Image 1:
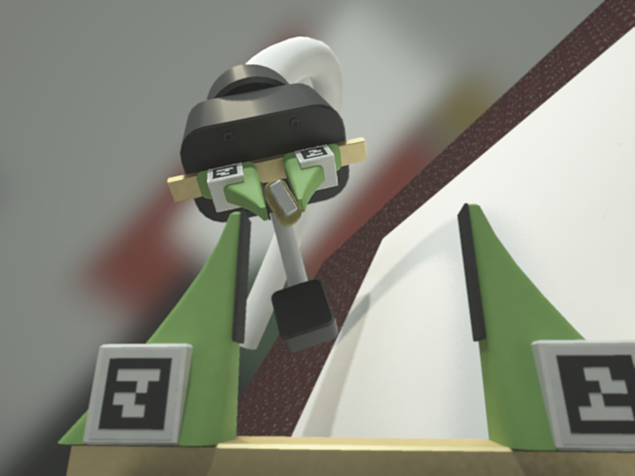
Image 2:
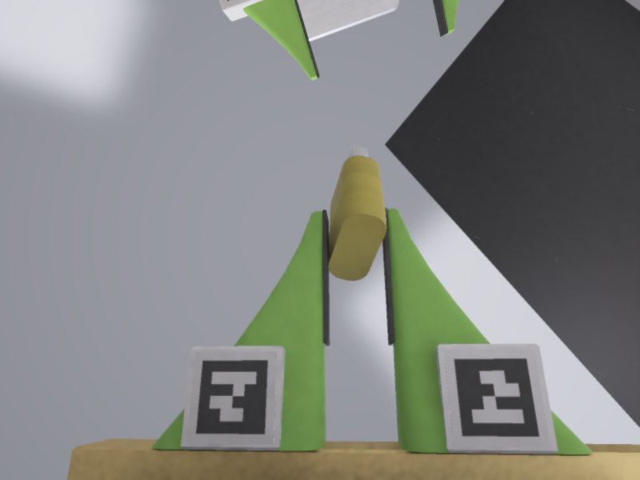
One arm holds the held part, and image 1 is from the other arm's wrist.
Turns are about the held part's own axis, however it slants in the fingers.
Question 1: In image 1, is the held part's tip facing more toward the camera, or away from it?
toward
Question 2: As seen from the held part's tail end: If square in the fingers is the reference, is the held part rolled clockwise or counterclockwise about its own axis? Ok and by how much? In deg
clockwise, 18°
